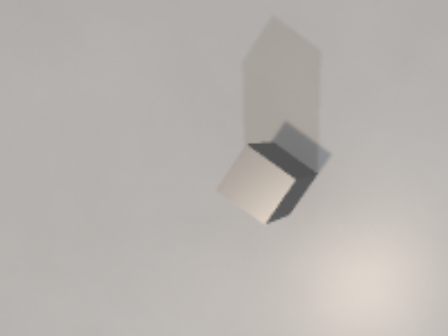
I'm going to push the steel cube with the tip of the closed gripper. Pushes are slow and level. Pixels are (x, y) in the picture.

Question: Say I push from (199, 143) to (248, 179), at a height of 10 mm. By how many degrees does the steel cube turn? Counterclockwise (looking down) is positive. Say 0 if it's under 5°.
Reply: 22
